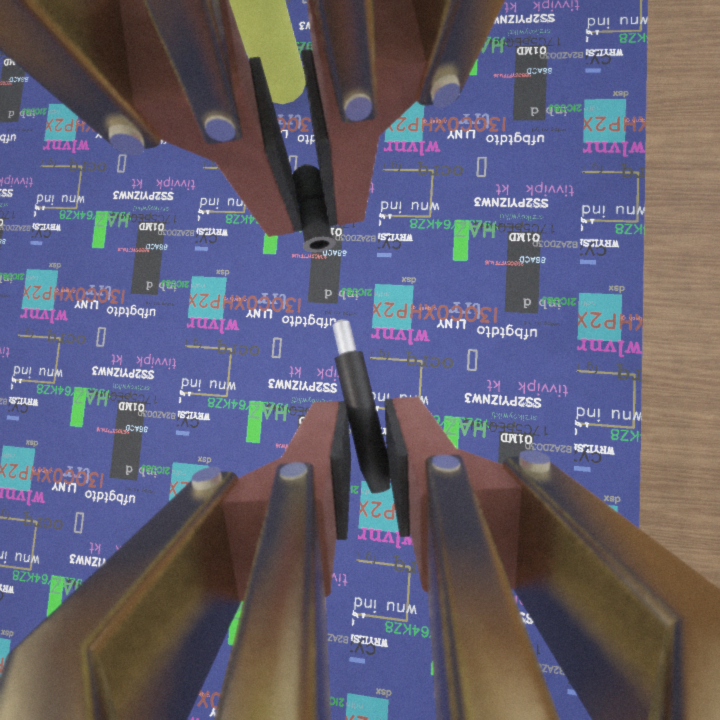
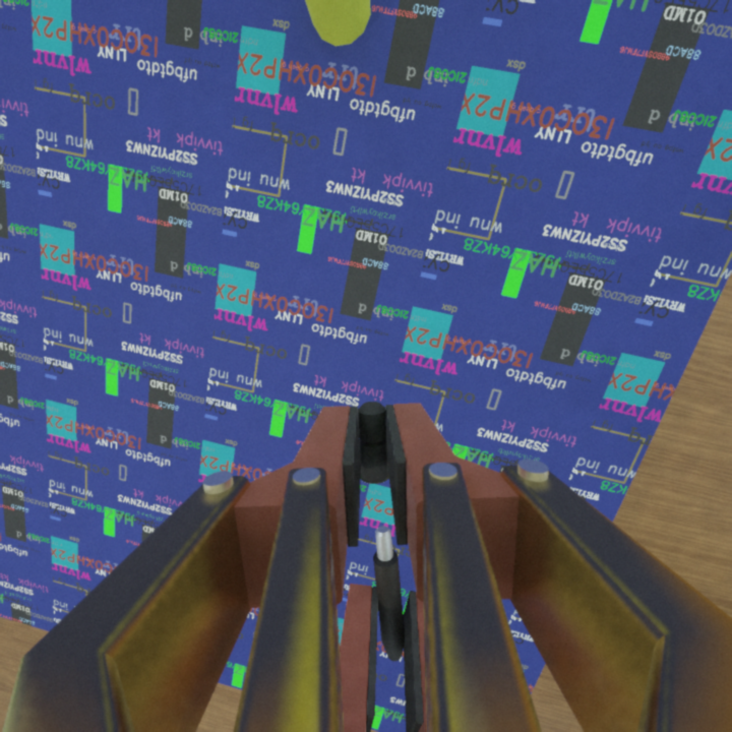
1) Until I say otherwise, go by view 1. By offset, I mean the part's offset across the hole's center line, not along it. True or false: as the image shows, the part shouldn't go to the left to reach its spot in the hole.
False

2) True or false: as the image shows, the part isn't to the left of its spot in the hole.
True

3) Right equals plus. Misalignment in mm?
2 mm

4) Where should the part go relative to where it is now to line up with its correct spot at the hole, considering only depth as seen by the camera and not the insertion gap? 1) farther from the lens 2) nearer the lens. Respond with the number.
2

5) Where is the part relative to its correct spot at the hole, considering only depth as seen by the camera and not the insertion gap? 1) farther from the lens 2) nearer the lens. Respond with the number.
1

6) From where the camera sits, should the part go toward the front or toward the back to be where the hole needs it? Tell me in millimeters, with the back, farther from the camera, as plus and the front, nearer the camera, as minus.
-3 mm

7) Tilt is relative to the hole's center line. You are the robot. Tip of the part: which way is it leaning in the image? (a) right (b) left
b

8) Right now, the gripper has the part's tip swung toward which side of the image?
Left

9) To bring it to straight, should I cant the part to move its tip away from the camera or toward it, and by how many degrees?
Tip toward the camera, 5°
